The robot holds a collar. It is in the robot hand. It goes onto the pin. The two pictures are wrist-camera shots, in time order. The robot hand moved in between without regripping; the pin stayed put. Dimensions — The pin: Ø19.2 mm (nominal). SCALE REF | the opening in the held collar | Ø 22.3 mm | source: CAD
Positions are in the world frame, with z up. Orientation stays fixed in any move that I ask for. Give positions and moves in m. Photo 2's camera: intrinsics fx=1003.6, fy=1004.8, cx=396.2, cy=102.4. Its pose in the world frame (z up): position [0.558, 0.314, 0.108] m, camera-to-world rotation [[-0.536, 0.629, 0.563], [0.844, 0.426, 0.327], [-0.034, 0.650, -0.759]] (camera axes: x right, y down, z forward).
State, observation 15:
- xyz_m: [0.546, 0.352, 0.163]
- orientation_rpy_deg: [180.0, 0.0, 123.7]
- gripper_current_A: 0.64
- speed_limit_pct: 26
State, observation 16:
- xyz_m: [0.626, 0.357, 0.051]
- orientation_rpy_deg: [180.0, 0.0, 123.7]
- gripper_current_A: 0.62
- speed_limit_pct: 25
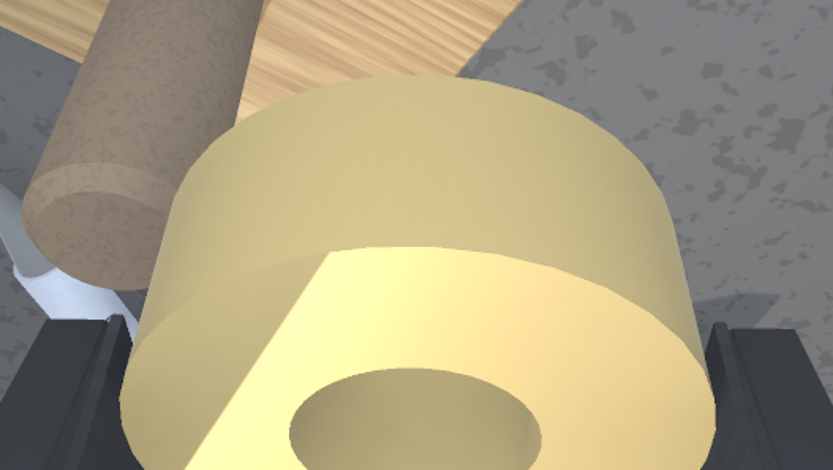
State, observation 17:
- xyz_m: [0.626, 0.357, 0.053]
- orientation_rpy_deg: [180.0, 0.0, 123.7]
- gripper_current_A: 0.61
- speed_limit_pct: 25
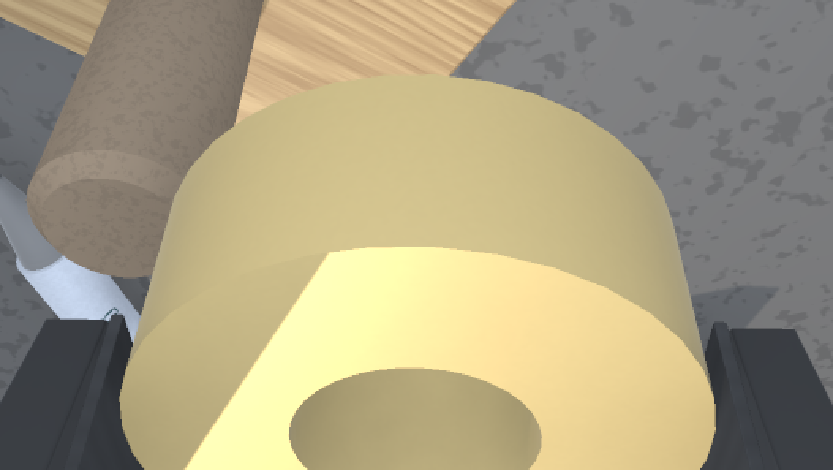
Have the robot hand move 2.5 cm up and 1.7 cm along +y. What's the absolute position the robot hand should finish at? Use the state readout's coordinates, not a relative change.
[0.626, 0.374, 0.078]

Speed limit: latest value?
25%

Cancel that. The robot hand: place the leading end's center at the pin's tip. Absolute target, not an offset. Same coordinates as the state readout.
[0.641, 0.329, 0.051]
